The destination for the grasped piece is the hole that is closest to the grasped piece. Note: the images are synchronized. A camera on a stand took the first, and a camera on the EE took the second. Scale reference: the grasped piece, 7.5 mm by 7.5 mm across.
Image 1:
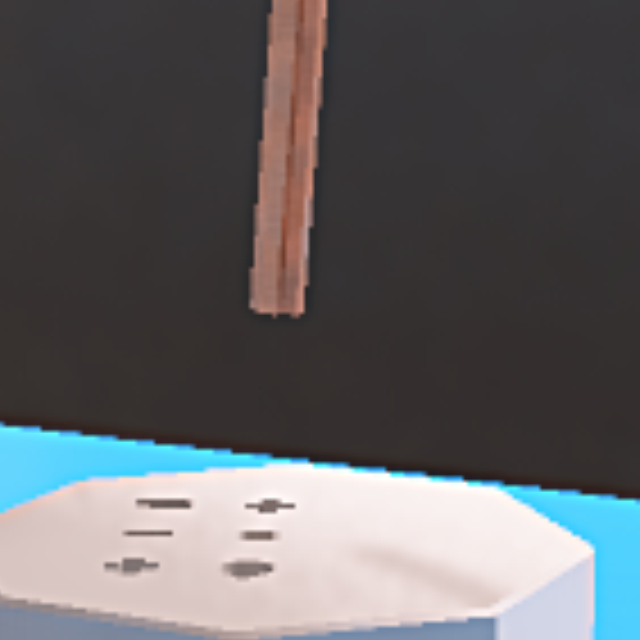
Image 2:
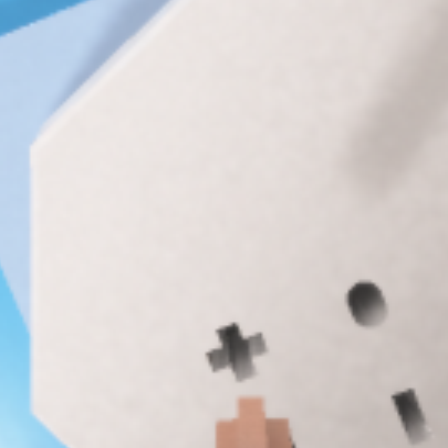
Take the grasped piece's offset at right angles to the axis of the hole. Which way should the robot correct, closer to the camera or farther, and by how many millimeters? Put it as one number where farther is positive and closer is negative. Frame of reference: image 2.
+1.2 mm
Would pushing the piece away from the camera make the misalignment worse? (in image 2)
No
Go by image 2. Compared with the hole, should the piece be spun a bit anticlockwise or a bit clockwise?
anticlockwise
